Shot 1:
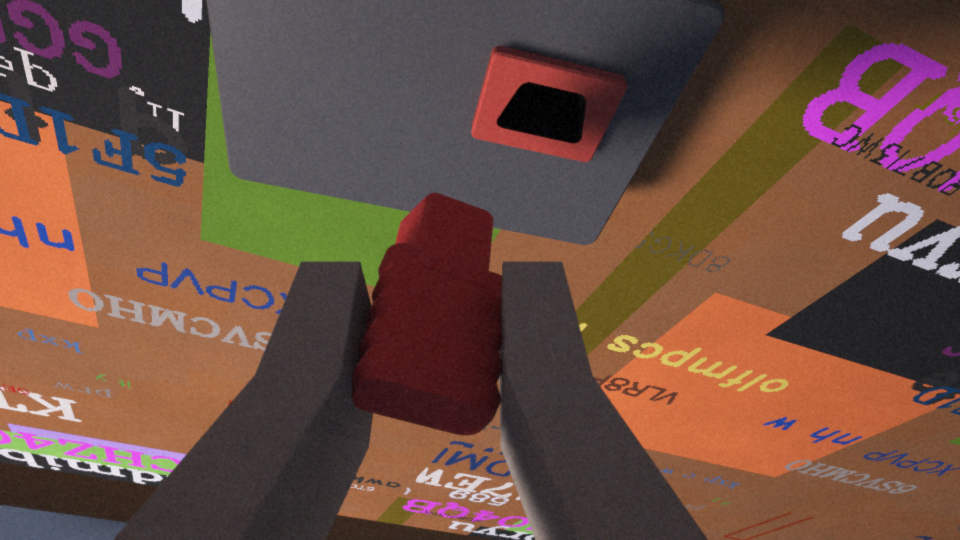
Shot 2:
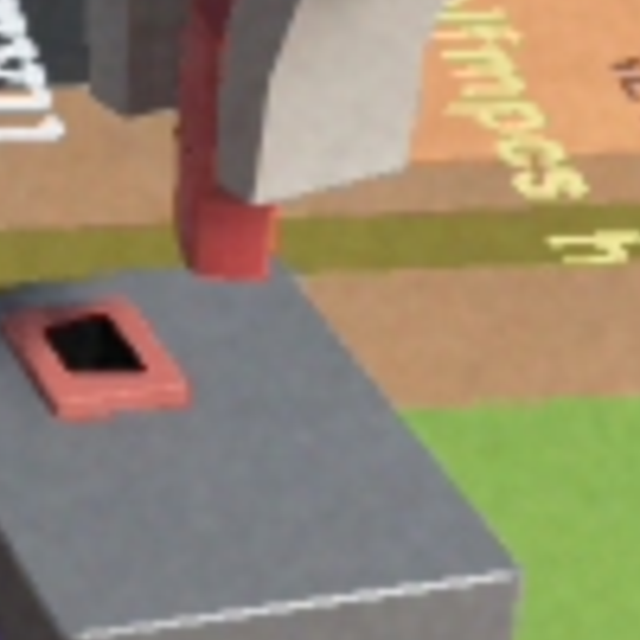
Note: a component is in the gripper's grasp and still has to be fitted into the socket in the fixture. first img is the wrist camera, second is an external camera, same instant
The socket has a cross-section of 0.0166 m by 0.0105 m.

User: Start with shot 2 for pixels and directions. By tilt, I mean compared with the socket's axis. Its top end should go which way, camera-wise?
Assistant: Away from the camera.
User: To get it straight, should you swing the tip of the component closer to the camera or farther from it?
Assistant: closer
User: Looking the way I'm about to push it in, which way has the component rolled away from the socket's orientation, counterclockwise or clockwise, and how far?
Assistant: Clockwise, 9°.
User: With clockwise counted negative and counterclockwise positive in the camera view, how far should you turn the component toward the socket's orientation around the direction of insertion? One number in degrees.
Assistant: +9°
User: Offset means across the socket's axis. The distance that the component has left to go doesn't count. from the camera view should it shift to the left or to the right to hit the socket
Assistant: to the left
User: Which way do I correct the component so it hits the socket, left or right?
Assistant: left
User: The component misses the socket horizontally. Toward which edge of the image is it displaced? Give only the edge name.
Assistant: right
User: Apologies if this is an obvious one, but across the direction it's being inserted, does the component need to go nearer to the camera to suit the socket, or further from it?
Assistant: further
